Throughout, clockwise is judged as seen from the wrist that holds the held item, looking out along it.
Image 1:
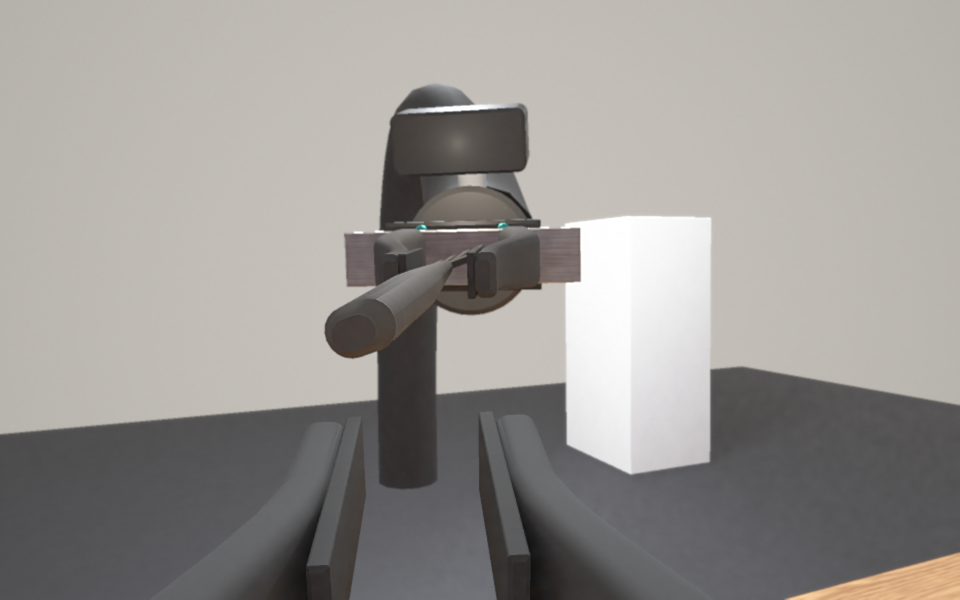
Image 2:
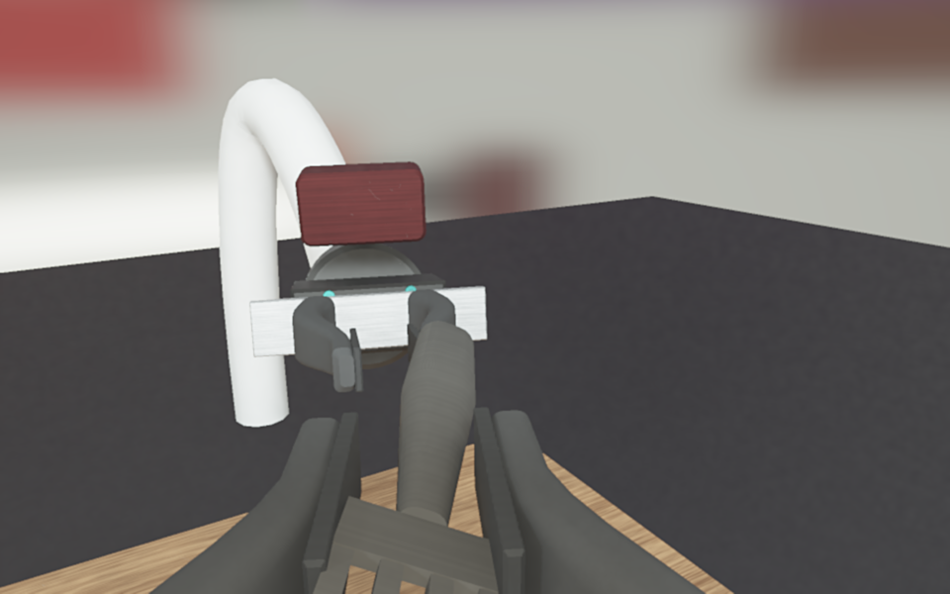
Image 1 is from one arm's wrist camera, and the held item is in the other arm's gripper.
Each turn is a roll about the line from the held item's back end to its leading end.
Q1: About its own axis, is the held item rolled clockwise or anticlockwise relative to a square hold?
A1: clockwise
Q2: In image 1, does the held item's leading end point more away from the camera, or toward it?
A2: toward
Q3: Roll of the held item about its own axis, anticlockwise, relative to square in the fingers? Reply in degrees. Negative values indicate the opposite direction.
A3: -19
